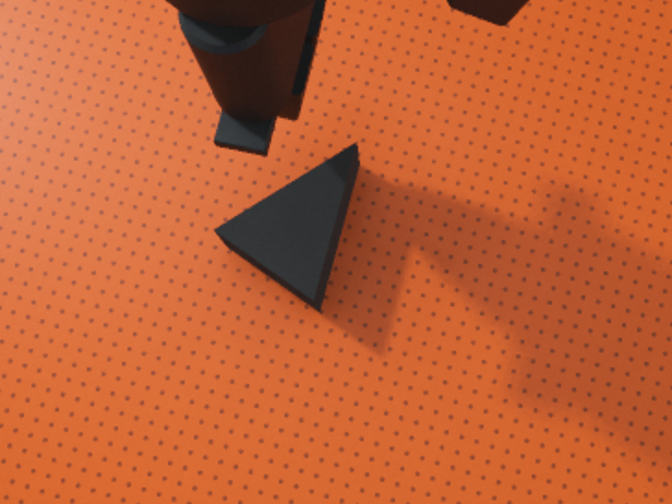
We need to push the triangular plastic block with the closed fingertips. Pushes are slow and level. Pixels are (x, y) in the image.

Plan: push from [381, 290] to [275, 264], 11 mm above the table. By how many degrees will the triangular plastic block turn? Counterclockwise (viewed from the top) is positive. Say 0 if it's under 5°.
-32
